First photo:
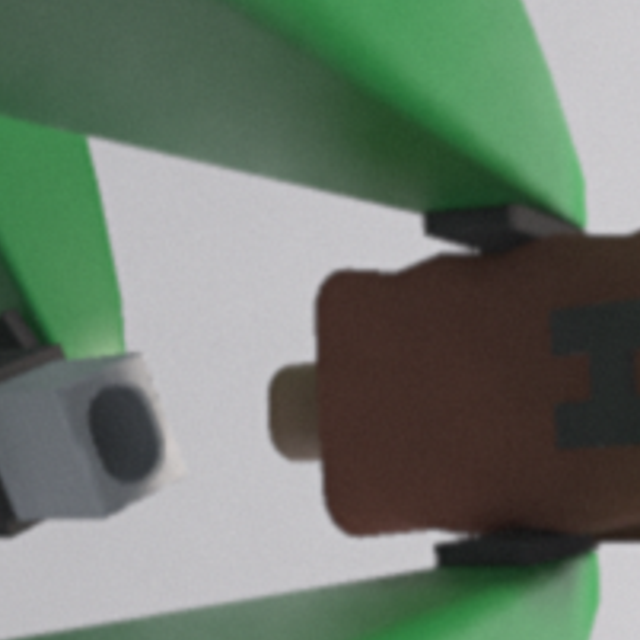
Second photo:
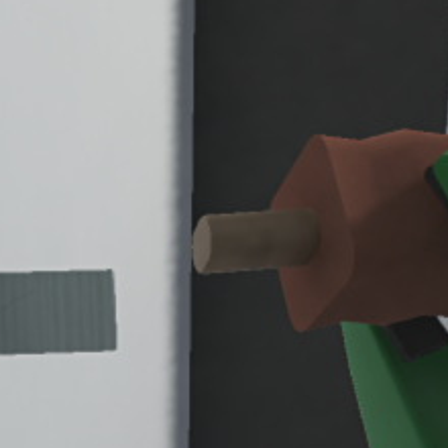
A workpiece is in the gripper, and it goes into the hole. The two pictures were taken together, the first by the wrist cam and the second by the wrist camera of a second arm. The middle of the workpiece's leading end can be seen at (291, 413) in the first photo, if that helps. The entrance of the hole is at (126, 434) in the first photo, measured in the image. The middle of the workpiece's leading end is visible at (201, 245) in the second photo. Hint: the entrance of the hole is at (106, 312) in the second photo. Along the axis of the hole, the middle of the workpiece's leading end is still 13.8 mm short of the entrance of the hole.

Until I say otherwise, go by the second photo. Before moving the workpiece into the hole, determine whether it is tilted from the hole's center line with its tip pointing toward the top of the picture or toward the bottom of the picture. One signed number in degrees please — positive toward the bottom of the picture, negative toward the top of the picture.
3

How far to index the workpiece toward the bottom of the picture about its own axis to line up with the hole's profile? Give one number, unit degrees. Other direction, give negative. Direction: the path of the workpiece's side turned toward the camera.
22

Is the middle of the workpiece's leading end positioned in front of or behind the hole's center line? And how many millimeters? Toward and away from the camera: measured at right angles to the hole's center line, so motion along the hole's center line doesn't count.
2.7 mm behind

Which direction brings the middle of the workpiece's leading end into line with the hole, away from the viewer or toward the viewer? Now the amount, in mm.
2.7 mm toward
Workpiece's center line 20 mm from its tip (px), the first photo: (447, 399)
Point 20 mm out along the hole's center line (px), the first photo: (259, 426)
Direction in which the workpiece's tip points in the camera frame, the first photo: [-0.82, 0.06, 0.57]
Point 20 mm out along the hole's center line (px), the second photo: (253, 308)
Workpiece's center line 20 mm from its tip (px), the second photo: (343, 234)
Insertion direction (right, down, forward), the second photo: [-1.00, 0.03, -0.09]
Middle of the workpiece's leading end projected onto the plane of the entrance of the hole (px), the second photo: (100, 247)
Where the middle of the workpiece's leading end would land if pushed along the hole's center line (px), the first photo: (203, 419)
